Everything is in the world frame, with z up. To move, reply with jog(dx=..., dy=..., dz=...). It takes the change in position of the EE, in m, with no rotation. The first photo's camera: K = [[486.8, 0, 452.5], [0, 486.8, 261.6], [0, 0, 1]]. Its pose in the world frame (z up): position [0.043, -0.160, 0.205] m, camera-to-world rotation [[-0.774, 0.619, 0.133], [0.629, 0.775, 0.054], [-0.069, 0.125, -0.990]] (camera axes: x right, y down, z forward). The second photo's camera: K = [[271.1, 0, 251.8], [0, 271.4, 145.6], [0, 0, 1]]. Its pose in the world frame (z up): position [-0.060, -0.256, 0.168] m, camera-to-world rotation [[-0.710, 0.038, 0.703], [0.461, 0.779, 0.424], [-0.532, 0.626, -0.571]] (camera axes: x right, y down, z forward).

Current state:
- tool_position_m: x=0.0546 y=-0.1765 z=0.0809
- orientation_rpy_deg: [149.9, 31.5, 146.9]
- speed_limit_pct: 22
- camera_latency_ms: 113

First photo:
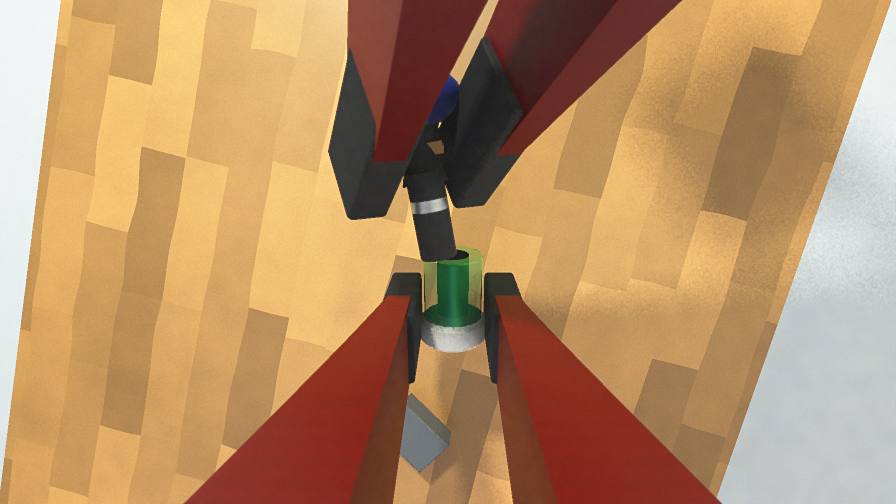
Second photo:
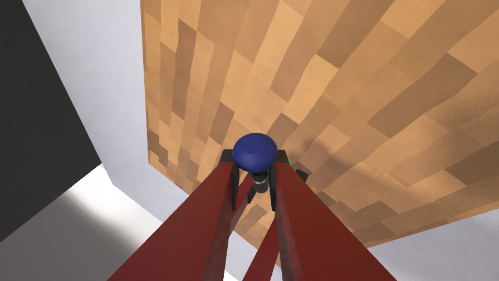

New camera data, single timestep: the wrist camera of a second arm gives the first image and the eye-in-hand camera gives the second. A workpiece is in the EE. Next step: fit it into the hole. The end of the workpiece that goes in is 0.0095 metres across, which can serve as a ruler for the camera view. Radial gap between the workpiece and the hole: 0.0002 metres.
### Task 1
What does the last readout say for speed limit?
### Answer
22%
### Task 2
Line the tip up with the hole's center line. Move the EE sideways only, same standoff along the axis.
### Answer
jog(dx=-0.0048, dy=-0.0025, dz=-0.0217)
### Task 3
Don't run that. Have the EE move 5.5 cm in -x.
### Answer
jog(dx=-0.0550, dy=0.0000, dz=0.0000)
